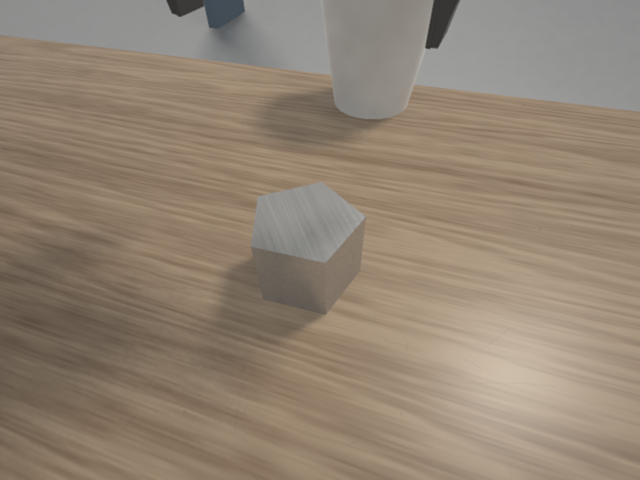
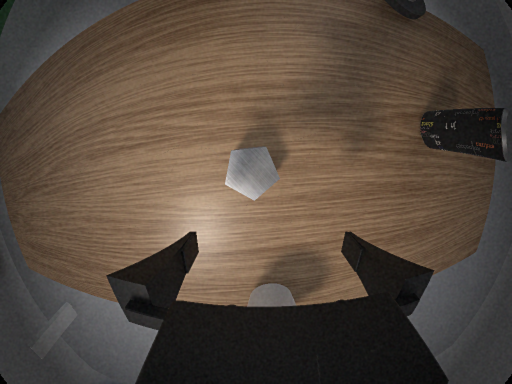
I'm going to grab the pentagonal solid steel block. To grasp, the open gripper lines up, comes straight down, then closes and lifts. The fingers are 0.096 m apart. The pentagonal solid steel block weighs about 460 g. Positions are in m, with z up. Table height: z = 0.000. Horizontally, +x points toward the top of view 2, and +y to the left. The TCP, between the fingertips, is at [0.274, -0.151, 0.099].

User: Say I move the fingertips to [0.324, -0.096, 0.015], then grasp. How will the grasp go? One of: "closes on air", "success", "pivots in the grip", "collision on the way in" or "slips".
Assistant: collision on the way in

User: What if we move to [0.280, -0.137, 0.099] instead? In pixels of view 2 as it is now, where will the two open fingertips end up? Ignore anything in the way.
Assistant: [176, 232] and [324, 235]

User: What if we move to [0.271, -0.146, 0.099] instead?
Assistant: [190, 246] and [334, 246]

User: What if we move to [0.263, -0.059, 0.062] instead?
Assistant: [123, 226] and [216, 234]

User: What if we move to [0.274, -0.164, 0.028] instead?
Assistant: [231, 206] and [327, 207]

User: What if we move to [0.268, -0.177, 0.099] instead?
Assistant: [238, 251] and [372, 246]

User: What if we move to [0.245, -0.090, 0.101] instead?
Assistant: [131, 268] and [251, 282]

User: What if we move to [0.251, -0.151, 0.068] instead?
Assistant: [211, 248] and [324, 248]

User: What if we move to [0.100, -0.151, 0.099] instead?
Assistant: [223, 363] and [305, 362]
